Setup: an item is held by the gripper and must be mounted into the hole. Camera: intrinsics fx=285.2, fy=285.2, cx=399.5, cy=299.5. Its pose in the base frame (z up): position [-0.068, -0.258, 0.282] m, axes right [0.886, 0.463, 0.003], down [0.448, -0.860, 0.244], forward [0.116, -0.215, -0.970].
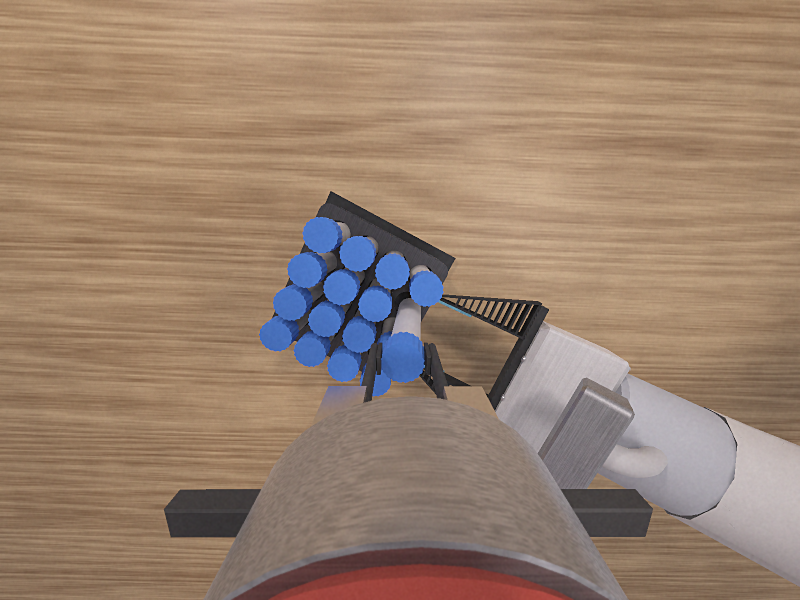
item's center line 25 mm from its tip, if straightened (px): [411, 317]
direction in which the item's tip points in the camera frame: [0.08, -0.28, 0.96]

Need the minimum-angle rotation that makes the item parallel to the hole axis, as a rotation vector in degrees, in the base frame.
[-4, 3, 0]

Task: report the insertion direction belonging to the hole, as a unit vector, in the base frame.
[0.00, 0.00, -1.00]
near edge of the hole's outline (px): [405, 291]
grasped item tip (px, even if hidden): [409, 308]
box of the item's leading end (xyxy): [399, 298, 419, 317]
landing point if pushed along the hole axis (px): [409, 304]
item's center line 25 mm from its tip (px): [408, 318]

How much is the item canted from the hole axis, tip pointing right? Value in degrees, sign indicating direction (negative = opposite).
5

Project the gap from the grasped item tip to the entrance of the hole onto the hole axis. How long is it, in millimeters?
Hard to tell when looking along the axis: about 0 to 18 mm. A side view would settle it.

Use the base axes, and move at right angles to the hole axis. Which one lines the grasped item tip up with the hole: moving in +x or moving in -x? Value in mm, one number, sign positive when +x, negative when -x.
-2
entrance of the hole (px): [406, 303]

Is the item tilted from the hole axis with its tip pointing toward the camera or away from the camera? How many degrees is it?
2° toward

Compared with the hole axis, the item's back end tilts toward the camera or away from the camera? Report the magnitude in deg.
2° away
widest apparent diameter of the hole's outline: 25 px
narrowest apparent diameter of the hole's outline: 24 px
